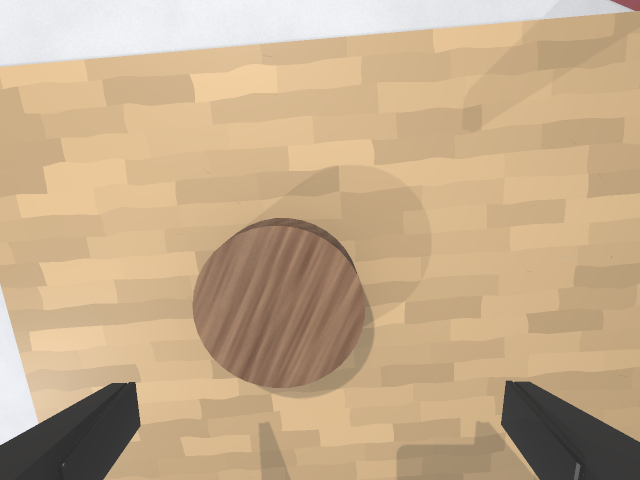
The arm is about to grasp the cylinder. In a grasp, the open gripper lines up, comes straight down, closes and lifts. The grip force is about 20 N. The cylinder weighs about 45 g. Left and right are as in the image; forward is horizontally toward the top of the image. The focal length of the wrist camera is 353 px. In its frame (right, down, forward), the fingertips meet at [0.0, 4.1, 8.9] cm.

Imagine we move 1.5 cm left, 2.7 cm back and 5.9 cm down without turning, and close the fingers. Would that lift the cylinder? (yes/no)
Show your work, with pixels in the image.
Open fingertips: [180, 369] and [392, 369]
Their height above the table: 1.3 cm
Way in: clear.
The fingers overlap it by 0.8 cm from their tips.
They meet a corner or a slope.
That's too steep for friction to hold.
Answer: no

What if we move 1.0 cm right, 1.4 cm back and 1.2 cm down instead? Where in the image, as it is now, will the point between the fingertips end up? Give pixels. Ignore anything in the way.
[355, 417]

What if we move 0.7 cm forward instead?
[320, 376]
